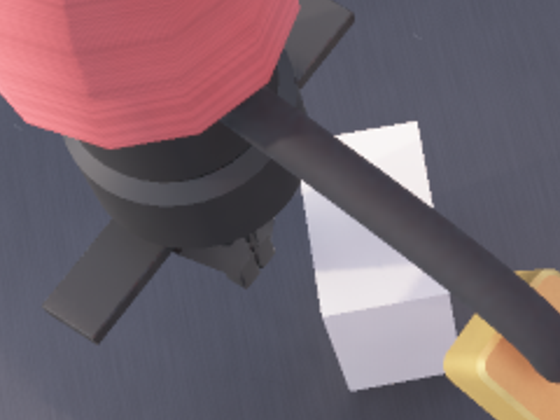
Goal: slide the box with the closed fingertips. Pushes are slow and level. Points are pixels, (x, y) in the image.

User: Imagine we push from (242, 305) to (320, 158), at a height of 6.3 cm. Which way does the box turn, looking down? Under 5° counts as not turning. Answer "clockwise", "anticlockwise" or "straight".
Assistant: clockwise
